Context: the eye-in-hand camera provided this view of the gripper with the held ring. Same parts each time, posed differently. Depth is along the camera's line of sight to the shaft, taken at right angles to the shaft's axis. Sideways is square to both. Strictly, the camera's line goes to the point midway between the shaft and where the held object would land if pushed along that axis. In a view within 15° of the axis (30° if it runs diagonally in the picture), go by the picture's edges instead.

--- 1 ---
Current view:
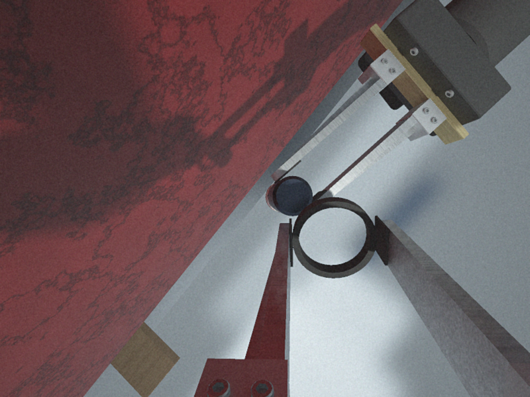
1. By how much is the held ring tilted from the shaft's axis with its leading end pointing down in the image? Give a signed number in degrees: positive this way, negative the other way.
-15
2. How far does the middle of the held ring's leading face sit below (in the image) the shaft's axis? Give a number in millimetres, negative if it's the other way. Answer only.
+20
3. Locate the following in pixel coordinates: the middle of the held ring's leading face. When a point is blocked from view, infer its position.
[332, 234]
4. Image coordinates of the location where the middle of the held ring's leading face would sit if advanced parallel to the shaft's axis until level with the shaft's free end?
[325, 231]
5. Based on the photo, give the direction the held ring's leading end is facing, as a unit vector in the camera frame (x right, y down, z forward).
[0.09, -0.26, 0.96]
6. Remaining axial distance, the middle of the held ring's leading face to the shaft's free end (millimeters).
Can't tell exactly when looking along the axis: about 11 to 29 mm. A side view would help.

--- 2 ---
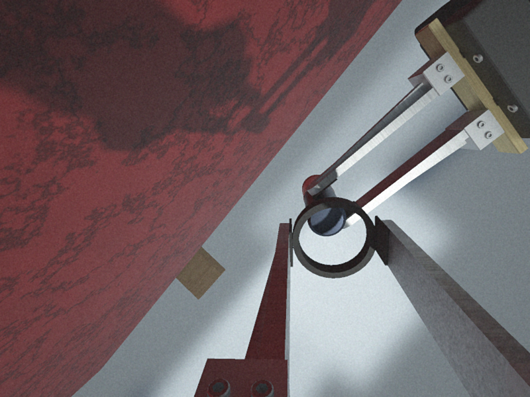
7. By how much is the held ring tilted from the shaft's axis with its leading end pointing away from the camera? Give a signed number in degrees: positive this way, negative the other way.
0
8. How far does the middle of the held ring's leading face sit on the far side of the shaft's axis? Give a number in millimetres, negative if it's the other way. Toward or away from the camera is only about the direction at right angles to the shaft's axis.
0
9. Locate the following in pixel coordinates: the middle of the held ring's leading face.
[332, 234]
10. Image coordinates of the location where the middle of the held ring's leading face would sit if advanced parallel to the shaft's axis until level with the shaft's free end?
[326, 219]
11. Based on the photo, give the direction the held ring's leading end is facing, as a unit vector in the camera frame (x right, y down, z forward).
[0.09, -0.26, 0.96]
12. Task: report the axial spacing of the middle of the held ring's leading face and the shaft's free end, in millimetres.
24 mm

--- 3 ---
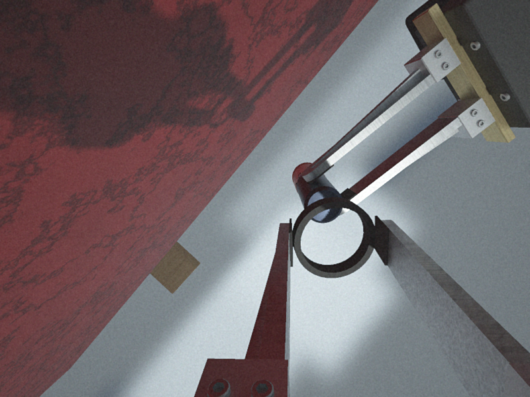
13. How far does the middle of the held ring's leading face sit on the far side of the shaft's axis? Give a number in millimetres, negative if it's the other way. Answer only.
+7
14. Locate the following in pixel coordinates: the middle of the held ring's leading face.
[330, 234]
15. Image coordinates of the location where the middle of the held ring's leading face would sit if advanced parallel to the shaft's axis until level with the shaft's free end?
[322, 219]
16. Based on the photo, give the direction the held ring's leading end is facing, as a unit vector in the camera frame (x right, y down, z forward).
[-0.07, -0.27, 0.96]
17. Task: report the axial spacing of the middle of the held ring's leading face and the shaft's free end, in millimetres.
23 mm

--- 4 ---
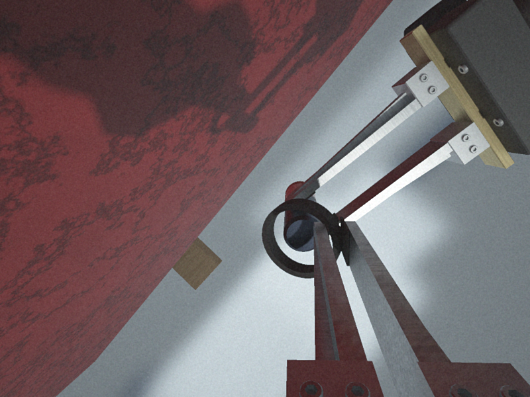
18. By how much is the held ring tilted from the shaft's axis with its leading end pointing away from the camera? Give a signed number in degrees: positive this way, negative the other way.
0
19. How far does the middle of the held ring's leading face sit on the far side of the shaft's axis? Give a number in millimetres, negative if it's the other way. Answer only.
-6
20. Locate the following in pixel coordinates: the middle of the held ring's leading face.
[303, 235]
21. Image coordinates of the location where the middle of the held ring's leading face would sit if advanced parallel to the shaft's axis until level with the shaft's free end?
[302, 225]
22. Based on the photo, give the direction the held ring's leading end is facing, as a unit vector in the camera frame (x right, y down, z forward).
[0.44, -0.31, 0.84]
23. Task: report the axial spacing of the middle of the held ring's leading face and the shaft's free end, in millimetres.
13 mm

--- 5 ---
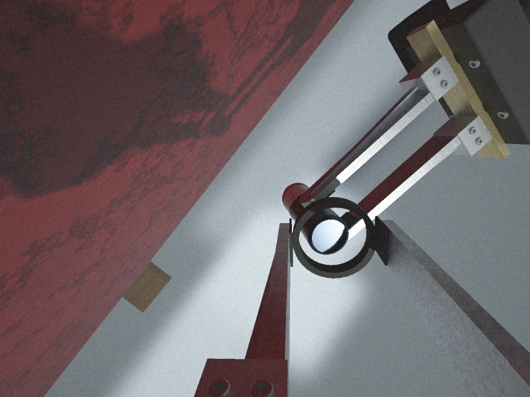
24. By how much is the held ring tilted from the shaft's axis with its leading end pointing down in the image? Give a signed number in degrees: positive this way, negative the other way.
0
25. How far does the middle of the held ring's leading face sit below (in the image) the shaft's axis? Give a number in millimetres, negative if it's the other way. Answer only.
-3
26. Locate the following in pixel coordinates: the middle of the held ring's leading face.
[332, 234]
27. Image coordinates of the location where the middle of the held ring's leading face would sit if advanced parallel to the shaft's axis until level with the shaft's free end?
[329, 231]
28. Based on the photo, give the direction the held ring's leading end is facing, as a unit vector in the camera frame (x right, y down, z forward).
[0.09, -0.26, 0.96]
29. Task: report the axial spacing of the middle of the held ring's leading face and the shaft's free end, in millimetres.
4 mm
